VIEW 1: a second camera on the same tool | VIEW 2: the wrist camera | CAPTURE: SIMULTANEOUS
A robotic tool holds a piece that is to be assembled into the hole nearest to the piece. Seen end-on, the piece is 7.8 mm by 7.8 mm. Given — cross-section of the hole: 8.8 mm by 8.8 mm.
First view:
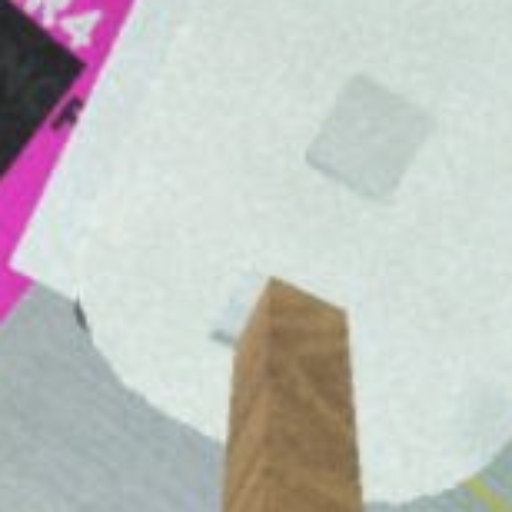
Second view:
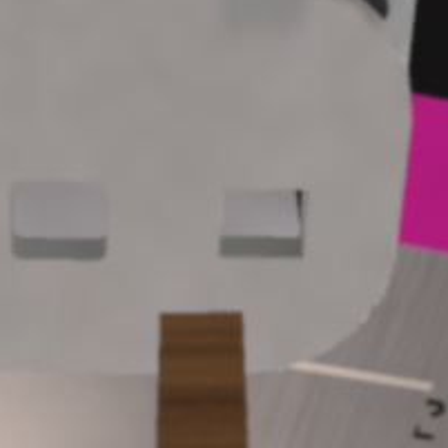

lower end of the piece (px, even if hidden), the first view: [290, 327]
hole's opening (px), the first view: [266, 322]
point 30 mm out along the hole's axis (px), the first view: [257, 446]
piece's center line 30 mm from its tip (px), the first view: [290, 465]
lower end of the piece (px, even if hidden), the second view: [201, 341]
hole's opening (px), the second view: [263, 224]
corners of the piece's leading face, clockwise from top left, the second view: [164, 313], [238, 312], [238, 369], [165, 370]
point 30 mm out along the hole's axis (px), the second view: [281, 432]
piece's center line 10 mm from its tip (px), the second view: [202, 416]
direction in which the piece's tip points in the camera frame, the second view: [-0.02, -0.43, 0.90]
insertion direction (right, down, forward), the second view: [-0.03, -0.44, 0.90]
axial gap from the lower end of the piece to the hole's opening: 17.6 mm
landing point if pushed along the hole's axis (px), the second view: [198, 228]
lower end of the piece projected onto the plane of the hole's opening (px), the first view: [292, 264]
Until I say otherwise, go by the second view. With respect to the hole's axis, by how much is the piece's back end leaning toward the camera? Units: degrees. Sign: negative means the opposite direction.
0.5
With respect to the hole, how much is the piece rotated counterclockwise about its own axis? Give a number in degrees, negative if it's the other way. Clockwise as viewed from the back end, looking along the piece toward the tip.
3.1
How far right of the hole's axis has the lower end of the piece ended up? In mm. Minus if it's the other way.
-6.8
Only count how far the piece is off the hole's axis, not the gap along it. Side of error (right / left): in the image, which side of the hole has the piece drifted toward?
Left
